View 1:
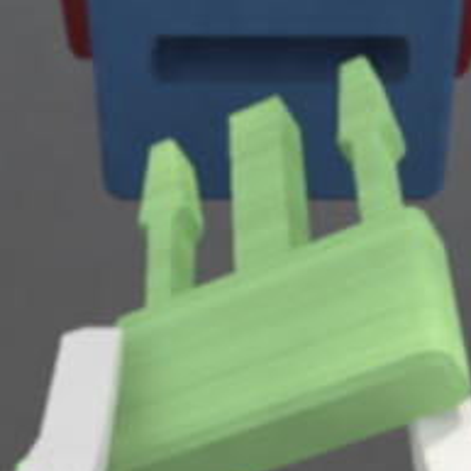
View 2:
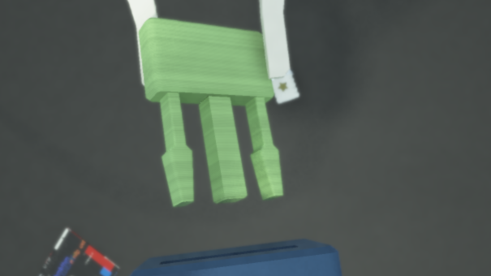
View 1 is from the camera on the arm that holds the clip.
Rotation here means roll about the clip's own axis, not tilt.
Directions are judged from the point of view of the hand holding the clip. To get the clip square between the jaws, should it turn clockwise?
Yes

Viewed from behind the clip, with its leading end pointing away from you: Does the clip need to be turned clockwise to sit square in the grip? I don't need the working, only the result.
Yes

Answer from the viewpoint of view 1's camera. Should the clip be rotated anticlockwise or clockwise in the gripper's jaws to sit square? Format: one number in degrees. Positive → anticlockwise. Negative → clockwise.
-27

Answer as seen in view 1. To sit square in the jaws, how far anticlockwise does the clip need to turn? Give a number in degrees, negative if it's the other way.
-27
